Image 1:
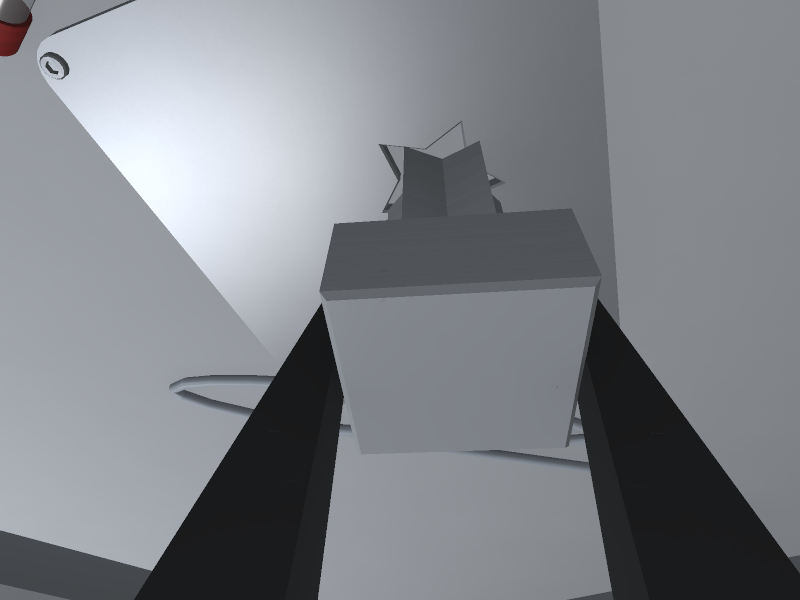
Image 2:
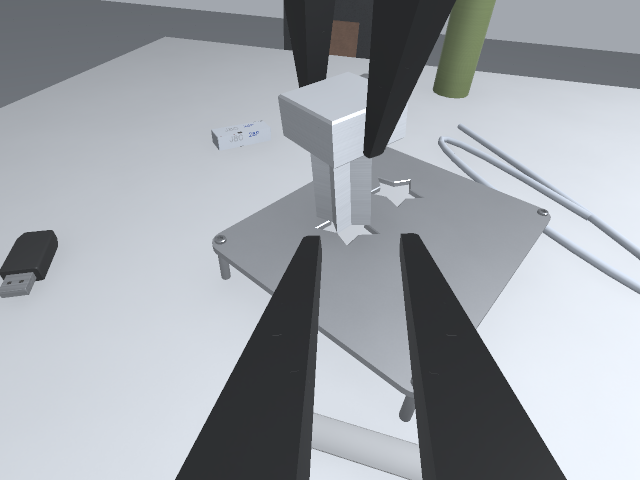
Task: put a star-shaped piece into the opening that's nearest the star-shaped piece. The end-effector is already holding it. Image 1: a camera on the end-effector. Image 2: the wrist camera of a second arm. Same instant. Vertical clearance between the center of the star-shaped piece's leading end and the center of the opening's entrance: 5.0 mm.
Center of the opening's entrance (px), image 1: (436, 181)
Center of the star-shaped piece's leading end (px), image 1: (443, 189)
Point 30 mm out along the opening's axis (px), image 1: (434, 257)
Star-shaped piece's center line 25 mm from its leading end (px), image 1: (448, 243)
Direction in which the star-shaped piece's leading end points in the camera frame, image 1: [0.02, -0.64, 0.77]
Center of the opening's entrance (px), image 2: (348, 224)
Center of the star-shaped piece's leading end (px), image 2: (345, 215)
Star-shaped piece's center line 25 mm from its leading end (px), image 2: (344, 175)
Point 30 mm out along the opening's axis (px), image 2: (353, 176)
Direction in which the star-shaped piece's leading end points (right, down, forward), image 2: [0.07, 0.74, 0.67]
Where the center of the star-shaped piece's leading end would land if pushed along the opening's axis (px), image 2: (344, 222)
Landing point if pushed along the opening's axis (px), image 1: (443, 178)
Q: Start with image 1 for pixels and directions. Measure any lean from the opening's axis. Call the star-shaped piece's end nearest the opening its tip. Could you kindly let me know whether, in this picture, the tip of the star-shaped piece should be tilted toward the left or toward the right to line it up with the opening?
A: The tip should be tilted toward the right.
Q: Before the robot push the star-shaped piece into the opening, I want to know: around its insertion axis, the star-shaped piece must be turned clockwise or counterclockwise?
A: Counterclockwise
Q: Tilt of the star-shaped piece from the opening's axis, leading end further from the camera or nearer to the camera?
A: Further
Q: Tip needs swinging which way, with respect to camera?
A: Toward the camera.
